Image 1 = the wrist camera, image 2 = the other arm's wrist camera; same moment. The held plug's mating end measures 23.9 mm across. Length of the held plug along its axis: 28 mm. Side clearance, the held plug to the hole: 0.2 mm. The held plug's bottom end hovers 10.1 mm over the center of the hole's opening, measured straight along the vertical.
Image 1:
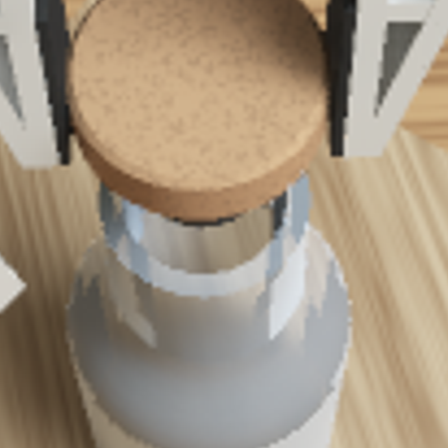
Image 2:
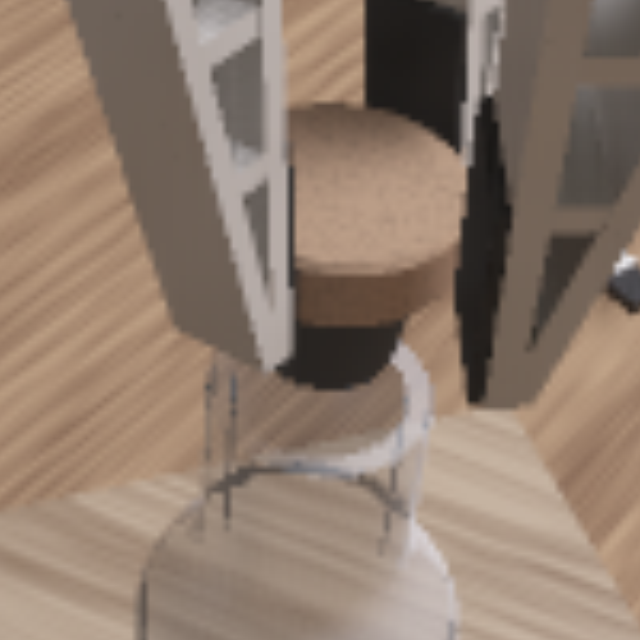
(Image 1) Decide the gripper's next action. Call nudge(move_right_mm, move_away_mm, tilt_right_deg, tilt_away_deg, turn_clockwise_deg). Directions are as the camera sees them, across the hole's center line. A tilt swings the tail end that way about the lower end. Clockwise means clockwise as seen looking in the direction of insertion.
nudge(0.2, 0.0, 0, 0, 0)
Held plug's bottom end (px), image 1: (201,165)
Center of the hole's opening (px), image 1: (204,196)
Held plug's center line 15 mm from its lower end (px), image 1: (199,113)
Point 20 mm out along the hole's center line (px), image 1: (201,132)
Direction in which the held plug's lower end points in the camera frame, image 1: [0.03, 0.54, 0.84]
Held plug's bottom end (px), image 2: (324,339)
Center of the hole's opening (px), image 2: (319,391)
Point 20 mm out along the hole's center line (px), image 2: (330,284)
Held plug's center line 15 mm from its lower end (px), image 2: (332,255)
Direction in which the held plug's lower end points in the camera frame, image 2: [-0.03, 0.76, 0.65]
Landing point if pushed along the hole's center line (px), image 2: (318,392)
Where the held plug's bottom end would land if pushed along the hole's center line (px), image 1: (203,196)
